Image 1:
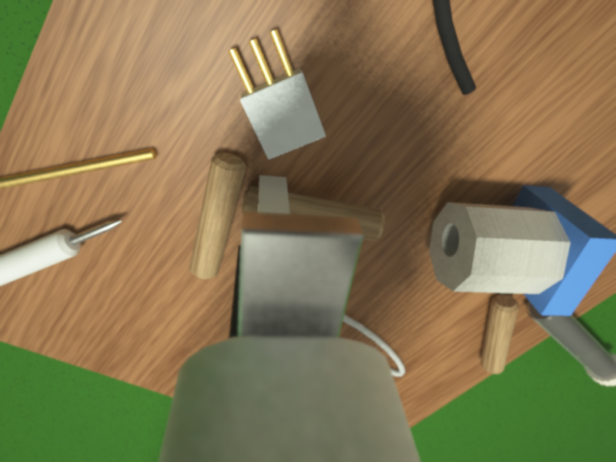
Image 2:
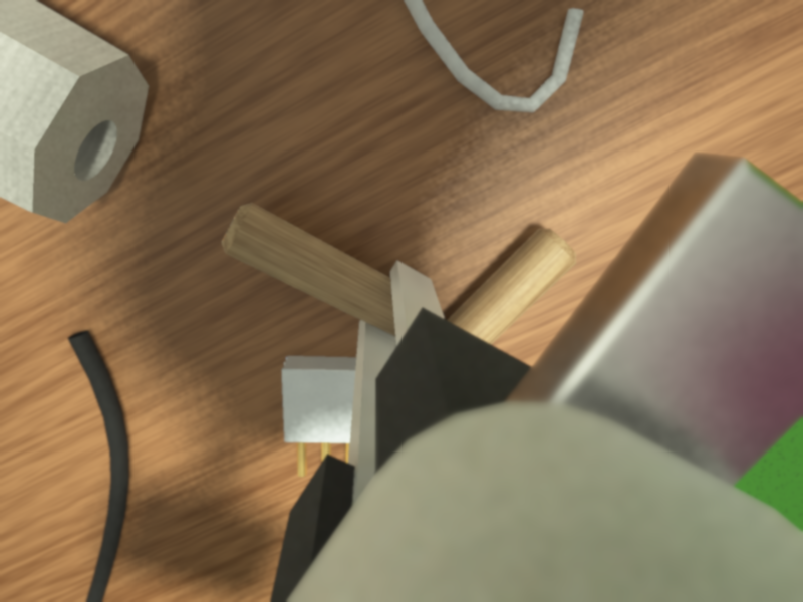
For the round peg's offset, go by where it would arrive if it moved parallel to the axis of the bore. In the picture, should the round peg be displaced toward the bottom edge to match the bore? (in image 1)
Yes
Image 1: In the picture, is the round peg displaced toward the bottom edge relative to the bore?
No
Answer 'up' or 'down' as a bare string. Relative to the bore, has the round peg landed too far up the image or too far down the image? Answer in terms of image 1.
up
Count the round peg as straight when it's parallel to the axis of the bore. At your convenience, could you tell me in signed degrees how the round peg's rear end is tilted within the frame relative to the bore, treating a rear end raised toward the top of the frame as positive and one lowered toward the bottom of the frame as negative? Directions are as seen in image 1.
+7°
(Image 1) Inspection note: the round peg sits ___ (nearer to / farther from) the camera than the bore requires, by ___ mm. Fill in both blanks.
Farther from, 3.7 mm
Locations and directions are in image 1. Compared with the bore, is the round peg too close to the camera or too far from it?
Too far
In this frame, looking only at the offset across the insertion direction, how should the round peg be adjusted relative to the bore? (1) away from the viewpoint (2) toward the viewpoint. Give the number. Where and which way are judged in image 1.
2
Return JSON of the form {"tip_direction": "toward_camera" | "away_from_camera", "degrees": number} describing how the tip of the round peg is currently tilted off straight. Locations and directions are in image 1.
{"tip_direction": "toward_camera", "degrees": 7}
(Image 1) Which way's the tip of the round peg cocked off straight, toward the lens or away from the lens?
Toward
